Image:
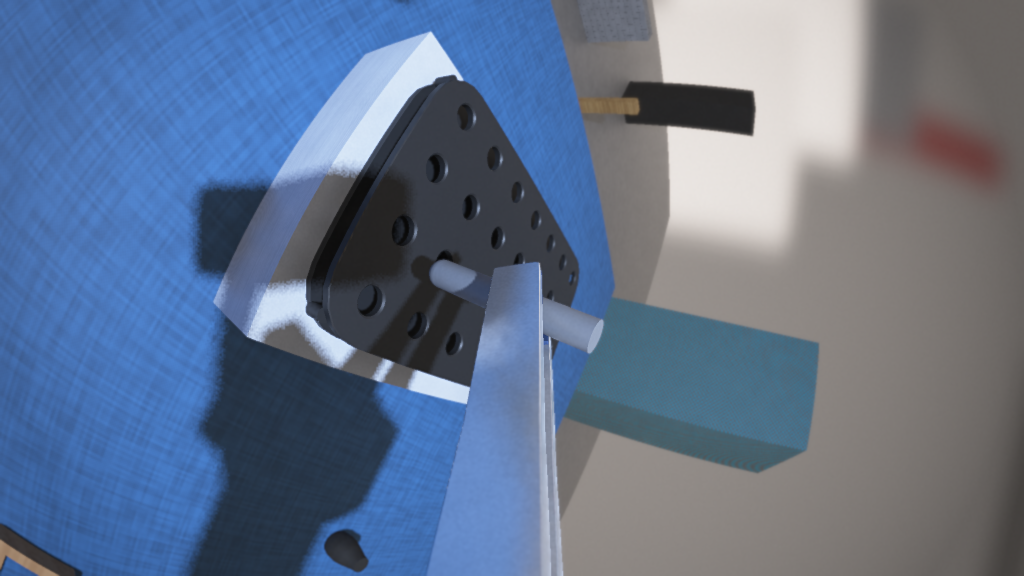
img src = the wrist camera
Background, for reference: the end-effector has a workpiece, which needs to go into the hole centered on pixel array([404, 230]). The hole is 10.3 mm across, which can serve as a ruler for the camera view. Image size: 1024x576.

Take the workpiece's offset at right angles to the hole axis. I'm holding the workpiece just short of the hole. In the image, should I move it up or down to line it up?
up

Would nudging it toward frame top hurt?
No

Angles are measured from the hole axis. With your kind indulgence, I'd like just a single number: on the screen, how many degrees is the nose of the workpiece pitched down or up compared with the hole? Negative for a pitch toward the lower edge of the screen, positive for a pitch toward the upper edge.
+7°

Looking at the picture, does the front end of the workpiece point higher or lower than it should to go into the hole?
higher

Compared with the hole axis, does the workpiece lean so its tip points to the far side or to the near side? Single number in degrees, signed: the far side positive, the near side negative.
1

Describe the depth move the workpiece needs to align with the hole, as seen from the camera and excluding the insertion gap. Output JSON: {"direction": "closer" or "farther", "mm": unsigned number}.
{"direction": "farther", "mm": 3.0}

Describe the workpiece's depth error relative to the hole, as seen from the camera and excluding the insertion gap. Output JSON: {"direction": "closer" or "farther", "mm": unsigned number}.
{"direction": "closer", "mm": 3.0}

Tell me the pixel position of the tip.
[433, 269]

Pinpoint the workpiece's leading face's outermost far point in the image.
[437, 270]

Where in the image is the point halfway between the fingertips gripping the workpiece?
[523, 289]

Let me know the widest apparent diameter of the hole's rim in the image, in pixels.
31 px

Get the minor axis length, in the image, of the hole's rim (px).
22 px

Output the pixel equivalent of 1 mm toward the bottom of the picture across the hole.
3.0

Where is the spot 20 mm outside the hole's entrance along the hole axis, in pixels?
[449, 237]

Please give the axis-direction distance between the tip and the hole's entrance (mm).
18.8 mm

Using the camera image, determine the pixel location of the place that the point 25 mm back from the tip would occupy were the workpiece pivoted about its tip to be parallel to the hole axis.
[505, 286]

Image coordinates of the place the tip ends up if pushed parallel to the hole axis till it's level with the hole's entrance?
[392, 260]
